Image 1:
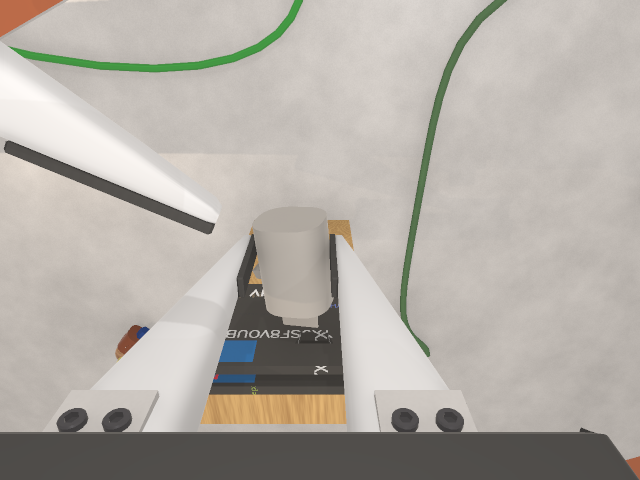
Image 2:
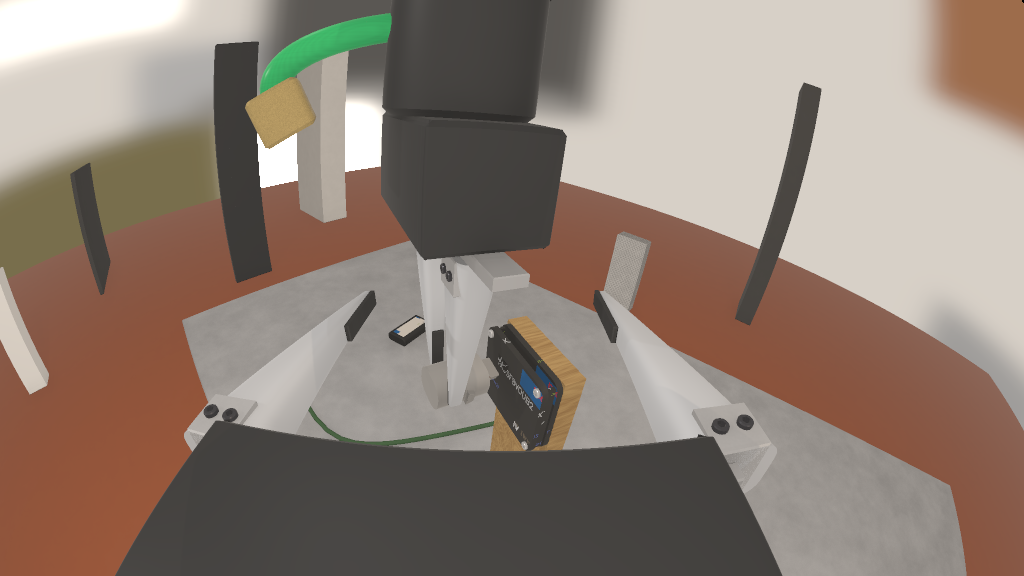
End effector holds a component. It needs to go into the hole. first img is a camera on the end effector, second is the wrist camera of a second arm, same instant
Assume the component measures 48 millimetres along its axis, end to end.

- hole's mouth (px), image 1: (314, 338)
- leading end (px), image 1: (303, 321)
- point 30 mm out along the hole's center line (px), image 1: (313, 279)
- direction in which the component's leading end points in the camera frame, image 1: [0.09, 0.90, 0.42]
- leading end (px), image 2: (493, 368)
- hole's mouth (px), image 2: (502, 363)
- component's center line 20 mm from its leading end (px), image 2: (467, 376)
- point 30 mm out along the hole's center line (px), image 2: (463, 372)
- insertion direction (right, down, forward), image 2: [0.89, -0.14, 0.44]
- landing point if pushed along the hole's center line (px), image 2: (505, 365)
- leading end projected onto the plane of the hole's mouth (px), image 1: (303, 340)

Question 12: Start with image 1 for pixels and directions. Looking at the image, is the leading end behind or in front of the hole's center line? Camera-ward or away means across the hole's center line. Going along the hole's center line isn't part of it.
in front

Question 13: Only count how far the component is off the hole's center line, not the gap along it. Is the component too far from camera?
No

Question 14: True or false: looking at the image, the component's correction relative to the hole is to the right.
True

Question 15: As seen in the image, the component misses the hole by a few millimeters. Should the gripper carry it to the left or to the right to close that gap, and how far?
To the right, 4.7 mm

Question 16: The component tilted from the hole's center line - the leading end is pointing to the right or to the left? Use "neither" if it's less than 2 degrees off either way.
right

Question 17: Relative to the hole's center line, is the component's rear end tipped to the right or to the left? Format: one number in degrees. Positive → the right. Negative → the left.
-5

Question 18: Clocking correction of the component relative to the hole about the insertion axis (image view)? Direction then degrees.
CCW 15 deg

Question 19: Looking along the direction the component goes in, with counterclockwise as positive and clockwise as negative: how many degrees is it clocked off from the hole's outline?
-15°

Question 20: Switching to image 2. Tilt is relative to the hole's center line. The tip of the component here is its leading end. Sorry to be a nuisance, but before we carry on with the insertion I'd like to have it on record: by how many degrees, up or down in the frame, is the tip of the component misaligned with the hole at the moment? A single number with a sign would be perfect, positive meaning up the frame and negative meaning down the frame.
+4°

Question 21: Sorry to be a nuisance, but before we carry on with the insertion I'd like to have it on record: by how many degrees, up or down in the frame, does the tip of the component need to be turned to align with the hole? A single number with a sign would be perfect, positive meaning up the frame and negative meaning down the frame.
-4°
